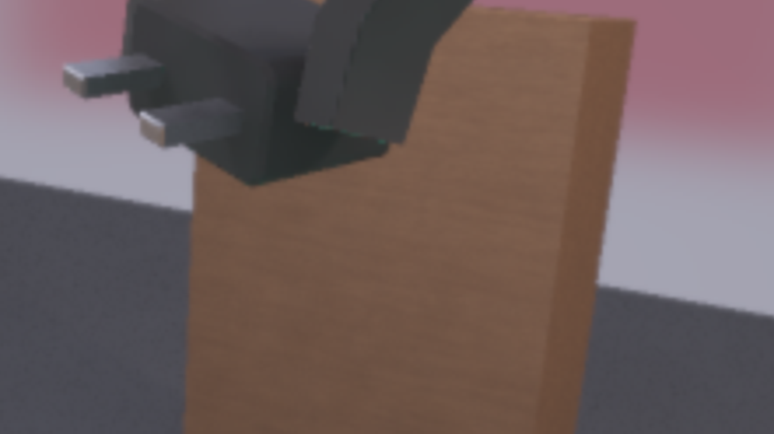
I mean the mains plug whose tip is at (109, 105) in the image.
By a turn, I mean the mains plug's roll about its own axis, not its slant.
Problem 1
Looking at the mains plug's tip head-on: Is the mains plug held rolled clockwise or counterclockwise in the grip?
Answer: Clockwise

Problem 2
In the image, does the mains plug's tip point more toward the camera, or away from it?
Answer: Toward

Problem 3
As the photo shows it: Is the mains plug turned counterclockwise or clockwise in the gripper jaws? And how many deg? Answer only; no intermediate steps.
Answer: Clockwise, 14 degrees

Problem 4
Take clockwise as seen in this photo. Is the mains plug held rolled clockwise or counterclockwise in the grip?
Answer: Clockwise
